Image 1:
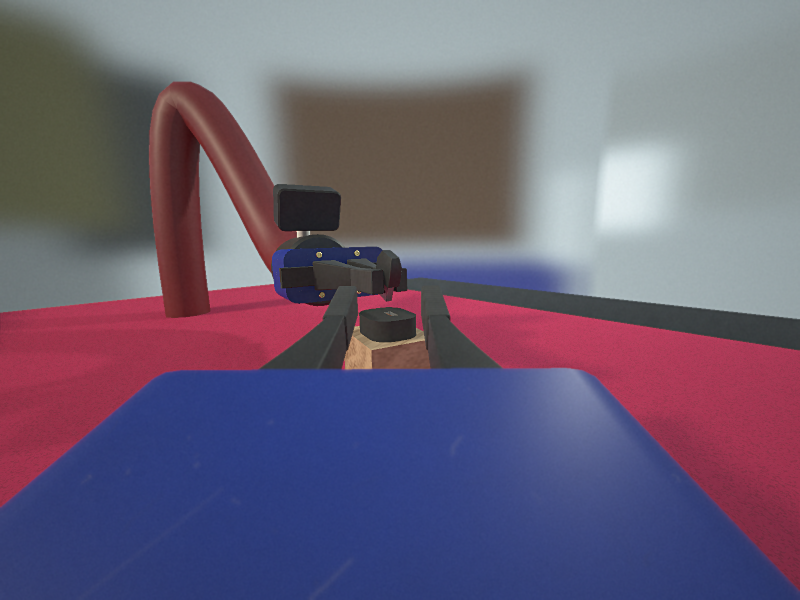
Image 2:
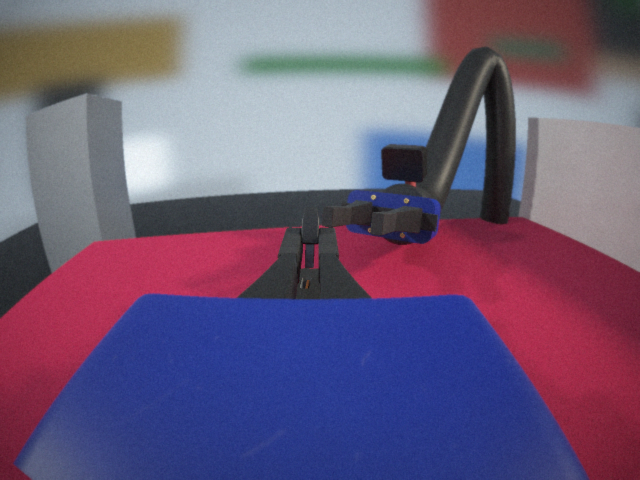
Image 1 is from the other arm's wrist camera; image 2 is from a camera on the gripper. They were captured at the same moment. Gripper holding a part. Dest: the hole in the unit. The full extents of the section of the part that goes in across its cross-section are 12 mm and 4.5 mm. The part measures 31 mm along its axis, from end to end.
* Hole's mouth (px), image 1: x=390, y=313
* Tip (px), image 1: x=384, y=296
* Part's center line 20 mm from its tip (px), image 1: x=388, y=269
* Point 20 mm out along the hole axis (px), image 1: x=389, y=283
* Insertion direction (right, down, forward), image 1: [0.02, 0.98, 0.19]
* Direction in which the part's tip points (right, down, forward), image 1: [-0.14, 0.85, 0.50]
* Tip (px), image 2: x=309, y=267
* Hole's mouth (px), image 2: x=305, y=282
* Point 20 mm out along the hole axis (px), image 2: x=304, y=249
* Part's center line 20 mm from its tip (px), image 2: x=310, y=228
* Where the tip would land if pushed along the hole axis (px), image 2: x=309, y=285
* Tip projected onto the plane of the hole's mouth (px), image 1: x=385, y=313
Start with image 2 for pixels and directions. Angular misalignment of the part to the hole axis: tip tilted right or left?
Left
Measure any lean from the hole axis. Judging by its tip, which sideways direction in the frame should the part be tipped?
Right
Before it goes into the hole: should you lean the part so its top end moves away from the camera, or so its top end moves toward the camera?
toward
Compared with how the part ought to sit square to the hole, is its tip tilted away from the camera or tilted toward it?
Toward it
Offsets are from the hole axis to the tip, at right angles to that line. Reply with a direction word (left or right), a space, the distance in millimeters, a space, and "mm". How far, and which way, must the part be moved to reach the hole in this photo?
left 2.2 mm
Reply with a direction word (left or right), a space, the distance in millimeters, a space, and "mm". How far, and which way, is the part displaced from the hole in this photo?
right 2.2 mm
